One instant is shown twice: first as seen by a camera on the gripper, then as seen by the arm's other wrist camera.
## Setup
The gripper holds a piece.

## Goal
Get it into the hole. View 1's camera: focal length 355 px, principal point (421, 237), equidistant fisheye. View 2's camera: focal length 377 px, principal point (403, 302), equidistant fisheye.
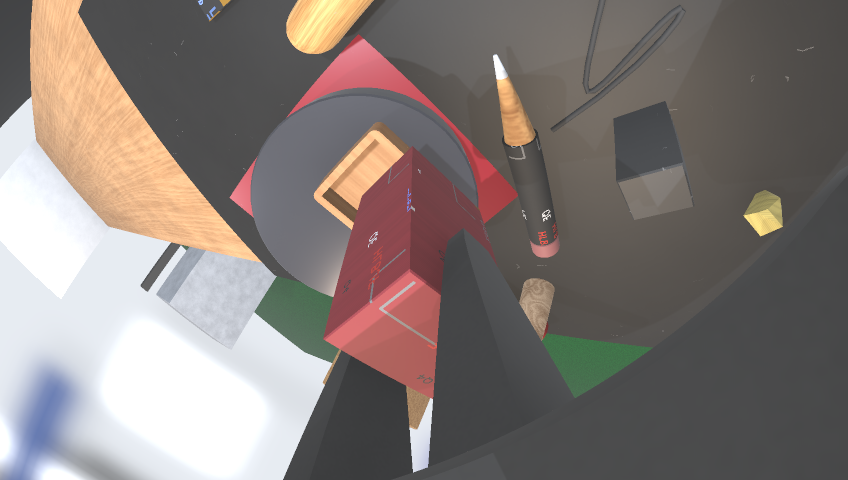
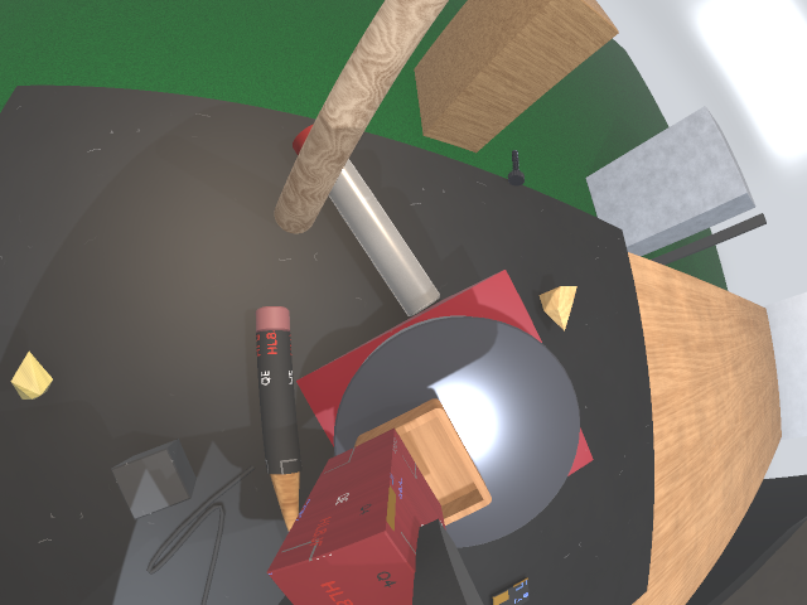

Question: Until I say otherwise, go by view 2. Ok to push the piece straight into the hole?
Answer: Not yet. Shift the piece 15 mm right. Then guide it straight in.
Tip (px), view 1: (421, 202)
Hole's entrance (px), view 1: (385, 202)
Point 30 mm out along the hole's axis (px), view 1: (378, 239)
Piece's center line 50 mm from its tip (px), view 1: (424, 283)
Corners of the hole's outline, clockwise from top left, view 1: (375, 138), (450, 209), (395, 256), (321, 196)
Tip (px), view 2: (385, 483)
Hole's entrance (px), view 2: (423, 479)
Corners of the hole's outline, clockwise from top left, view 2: (360, 454), (437, 416), (483, 499), (411, 533)
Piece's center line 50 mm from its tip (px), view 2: (377, 556)
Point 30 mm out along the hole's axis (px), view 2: (428, 516)
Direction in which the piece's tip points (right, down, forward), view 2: [0.00, 0.05, 1.00]
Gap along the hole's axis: 7 mm
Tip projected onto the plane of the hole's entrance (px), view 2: (386, 476)
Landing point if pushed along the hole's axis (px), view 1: (421, 195)
